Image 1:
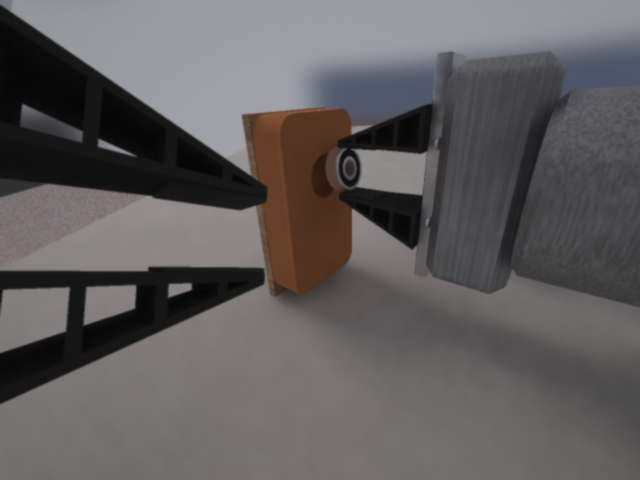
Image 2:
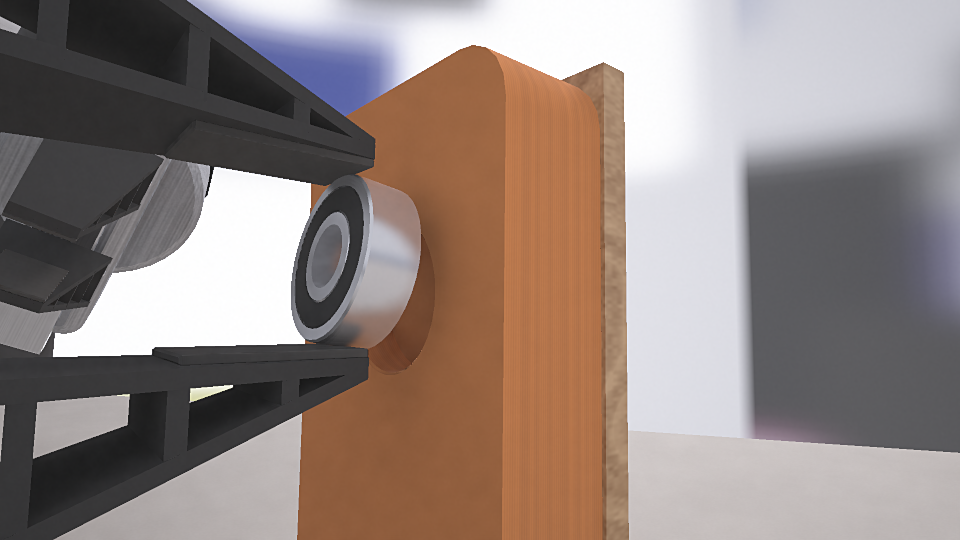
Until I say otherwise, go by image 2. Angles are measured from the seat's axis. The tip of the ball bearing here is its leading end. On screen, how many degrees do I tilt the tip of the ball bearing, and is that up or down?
9°, up
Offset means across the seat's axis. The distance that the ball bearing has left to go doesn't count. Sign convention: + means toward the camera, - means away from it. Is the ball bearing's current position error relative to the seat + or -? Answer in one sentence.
The error is +.
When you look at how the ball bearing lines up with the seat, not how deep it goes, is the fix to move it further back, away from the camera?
Yes
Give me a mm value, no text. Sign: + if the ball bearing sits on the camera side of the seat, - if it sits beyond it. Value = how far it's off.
4.9
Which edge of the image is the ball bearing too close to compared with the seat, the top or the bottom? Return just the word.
top
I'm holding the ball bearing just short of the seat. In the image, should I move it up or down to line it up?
down
